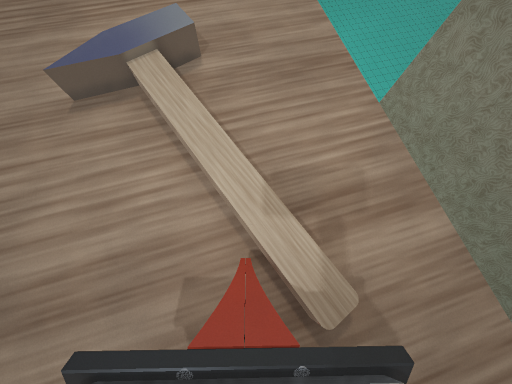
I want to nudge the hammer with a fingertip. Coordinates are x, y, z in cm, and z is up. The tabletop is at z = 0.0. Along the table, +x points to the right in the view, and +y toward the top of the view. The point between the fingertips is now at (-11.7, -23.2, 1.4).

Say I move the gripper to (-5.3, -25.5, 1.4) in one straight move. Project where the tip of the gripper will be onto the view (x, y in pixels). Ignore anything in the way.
(364, 312)

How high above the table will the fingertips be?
1.4 cm

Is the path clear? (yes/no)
no
